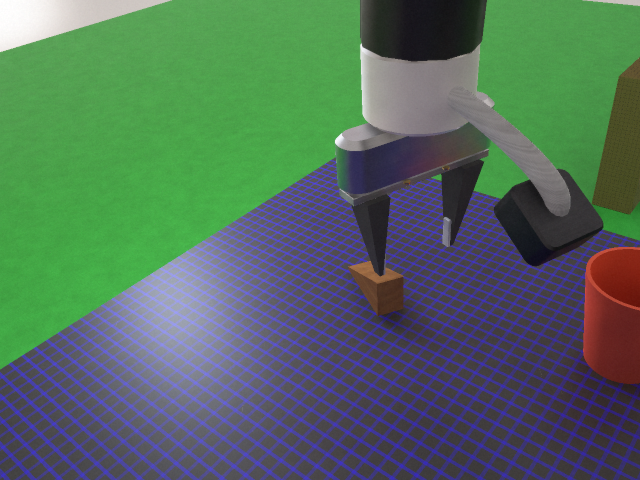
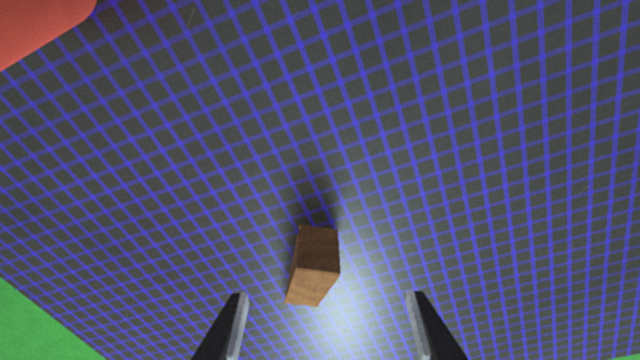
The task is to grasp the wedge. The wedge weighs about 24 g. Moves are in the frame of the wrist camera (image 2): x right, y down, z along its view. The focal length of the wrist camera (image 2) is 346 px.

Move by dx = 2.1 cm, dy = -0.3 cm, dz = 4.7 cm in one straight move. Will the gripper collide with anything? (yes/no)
no

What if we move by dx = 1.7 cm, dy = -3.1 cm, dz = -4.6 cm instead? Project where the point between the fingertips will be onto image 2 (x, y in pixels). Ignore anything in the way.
(399, 231)

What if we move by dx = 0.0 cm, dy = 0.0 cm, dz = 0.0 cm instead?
(327, 297)

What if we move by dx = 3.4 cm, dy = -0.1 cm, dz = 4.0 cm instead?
(394, 267)

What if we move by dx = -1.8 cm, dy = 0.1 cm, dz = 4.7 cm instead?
(291, 268)

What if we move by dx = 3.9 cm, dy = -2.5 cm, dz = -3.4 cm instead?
(467, 248)

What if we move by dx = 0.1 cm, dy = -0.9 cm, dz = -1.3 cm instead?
(330, 282)

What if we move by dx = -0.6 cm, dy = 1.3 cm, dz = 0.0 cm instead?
(311, 329)
